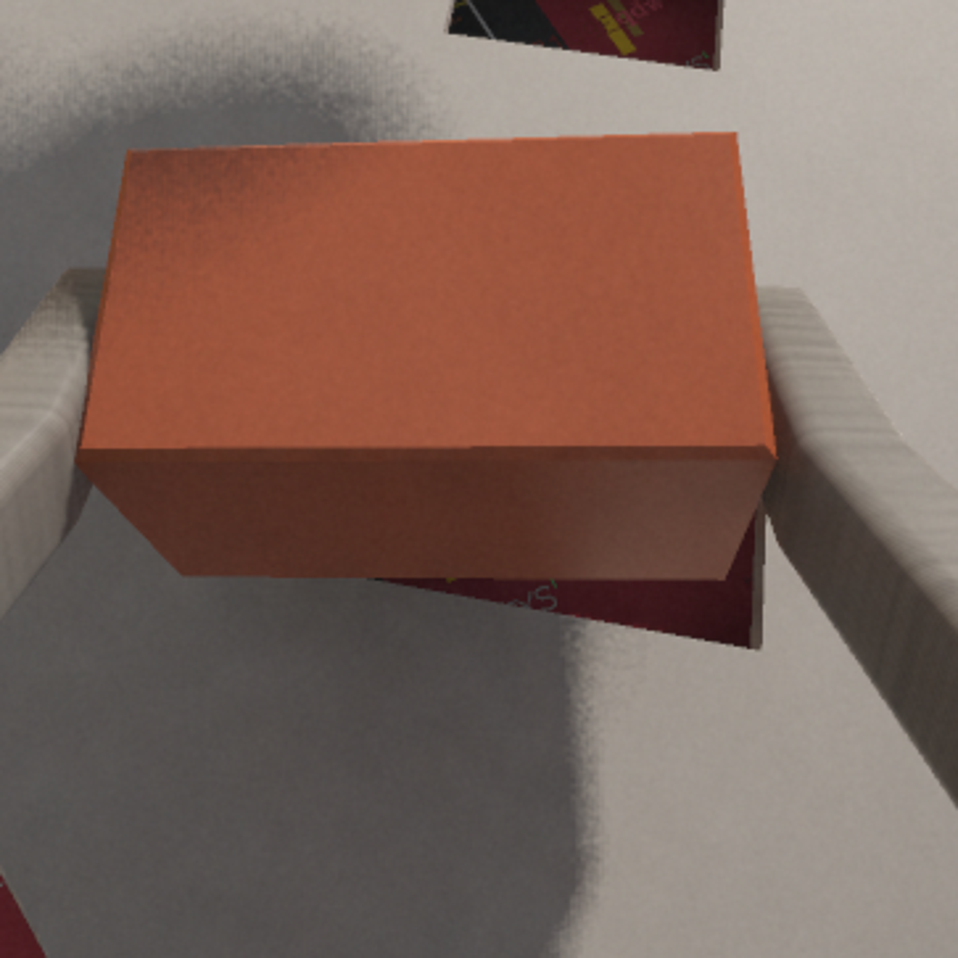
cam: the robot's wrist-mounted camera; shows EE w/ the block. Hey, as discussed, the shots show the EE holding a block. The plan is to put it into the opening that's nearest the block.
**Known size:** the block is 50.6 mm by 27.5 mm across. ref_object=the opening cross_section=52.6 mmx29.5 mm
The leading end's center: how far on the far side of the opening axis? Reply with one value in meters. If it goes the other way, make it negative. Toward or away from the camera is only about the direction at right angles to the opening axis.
-0.0031
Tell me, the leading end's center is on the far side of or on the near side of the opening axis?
near side
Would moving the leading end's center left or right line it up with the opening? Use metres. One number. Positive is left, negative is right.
-0.0076
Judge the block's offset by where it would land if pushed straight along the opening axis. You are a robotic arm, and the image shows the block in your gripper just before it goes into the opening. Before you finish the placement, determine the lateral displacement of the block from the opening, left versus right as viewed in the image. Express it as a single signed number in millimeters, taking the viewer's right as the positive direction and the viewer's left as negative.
-7.6 mm
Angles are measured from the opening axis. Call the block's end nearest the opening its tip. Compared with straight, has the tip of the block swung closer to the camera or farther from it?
farther
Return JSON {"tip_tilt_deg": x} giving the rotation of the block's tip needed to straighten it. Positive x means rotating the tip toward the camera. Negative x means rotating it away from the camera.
{"tip_tilt_deg": 2}
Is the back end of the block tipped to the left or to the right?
left
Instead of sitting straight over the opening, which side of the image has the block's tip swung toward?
Right
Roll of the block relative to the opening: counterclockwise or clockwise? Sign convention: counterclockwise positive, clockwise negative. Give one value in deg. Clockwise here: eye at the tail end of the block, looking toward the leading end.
8
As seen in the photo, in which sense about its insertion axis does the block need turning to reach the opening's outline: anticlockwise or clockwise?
clockwise
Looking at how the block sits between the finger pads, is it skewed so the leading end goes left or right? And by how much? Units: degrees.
right, 5 deg
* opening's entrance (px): (520, 467)
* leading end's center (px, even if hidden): (450, 440)
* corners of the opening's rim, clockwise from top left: (313, 309), (770, 384), (761, 651), (251, 557)
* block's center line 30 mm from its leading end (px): (423, 306)
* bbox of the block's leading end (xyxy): [193, 318, 714, 573]
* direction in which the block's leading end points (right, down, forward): [0.10, 0.51, 0.85]
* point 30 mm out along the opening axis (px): (545, 344)
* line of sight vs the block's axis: 21 deg
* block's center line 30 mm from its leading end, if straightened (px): (460, 296)
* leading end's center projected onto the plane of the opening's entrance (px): (447, 483)
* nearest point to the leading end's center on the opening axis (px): (529, 423)
